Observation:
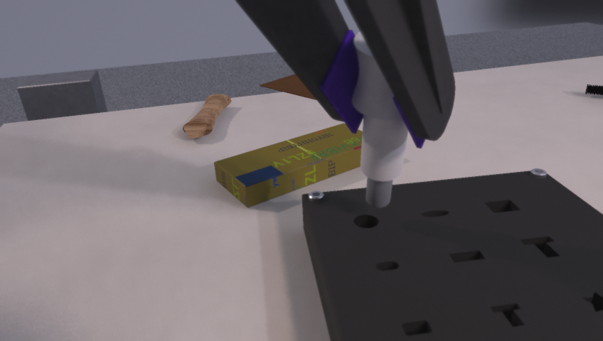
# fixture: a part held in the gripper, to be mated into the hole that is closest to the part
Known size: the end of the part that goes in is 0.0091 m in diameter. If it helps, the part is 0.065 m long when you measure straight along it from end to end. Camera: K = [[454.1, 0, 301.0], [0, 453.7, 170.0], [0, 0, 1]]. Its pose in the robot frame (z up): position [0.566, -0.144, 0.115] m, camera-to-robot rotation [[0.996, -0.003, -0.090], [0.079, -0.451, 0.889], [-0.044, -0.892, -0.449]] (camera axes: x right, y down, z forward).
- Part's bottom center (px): (377, 199)
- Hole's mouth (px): (366, 221)
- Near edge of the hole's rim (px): (365, 228)
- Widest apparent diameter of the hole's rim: 25 px
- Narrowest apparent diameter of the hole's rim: 13 px
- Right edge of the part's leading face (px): (389, 200)
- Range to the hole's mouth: 17.7 cm
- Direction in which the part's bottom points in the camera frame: [0.04, 0.73, 0.69]
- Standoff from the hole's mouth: 9 mm
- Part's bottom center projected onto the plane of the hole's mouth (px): (377, 220)
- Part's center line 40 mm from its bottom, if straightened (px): (381, 96)
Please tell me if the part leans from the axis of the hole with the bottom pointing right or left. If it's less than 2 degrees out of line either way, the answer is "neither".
Left
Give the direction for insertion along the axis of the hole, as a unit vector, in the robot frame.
[0.00, 0.00, -1.00]
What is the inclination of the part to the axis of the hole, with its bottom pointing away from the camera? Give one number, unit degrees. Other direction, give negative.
16
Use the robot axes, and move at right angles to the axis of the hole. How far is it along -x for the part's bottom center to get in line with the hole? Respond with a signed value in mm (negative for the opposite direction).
4
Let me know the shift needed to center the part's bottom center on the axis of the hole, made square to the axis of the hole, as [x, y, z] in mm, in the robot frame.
[-4.2, -0.7, 0.0]
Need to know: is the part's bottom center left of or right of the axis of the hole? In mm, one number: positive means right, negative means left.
4
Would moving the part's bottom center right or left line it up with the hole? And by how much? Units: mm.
Left, 4 mm
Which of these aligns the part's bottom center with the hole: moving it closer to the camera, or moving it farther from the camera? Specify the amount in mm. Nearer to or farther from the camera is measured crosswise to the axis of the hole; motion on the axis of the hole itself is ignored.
Closer, 1 mm
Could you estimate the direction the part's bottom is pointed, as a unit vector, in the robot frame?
[-0.02, 0.28, -0.96]
